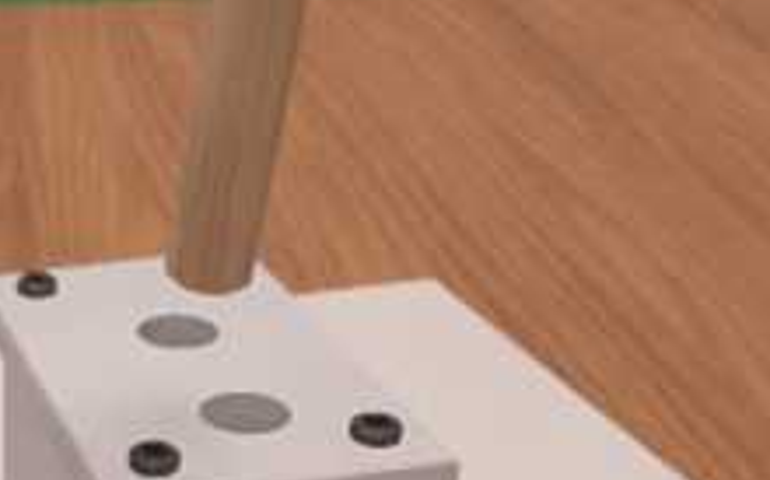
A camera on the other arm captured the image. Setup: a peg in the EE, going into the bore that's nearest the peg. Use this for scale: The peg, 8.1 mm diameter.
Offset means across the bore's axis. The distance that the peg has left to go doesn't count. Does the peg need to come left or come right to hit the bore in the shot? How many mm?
Right, 4.3 mm
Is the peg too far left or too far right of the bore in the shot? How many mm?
Left, 4.3 mm
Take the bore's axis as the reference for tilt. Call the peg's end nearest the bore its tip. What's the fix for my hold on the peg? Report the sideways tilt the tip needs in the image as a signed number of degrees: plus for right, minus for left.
6.4°
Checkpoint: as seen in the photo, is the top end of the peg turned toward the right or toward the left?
right
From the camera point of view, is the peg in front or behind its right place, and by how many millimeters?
Behind, 2.3 mm
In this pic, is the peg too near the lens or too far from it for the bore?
Too far
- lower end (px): (206, 281)
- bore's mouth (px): (244, 412)
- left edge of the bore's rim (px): (198, 409)
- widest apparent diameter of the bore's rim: 93 px
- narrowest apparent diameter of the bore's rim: 43 px
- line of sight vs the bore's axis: 61.9 degrees
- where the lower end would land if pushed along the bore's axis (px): (199, 398)
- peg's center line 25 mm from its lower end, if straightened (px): (222, 8)
